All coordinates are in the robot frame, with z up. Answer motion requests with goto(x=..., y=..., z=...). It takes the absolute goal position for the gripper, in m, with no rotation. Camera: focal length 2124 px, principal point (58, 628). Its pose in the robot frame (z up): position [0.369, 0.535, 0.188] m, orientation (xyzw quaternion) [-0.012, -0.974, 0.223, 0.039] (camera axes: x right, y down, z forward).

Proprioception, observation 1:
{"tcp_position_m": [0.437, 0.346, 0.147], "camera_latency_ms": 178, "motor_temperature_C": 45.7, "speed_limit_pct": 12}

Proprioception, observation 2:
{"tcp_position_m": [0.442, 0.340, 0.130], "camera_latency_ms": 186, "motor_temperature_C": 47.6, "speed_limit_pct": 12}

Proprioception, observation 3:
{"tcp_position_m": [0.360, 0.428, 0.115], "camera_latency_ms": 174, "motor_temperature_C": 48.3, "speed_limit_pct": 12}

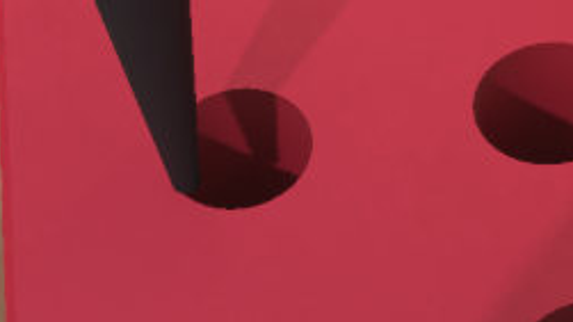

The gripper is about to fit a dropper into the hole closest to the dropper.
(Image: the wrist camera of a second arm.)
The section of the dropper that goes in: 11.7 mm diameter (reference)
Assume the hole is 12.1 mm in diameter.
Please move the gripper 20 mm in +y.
goto(x=0.360, y=0.448, z=0.115)
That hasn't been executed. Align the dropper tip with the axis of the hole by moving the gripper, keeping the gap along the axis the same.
goto(x=0.356, y=0.425, z=0.116)
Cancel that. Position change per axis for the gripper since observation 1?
[-0.077, 0.082, -0.032]
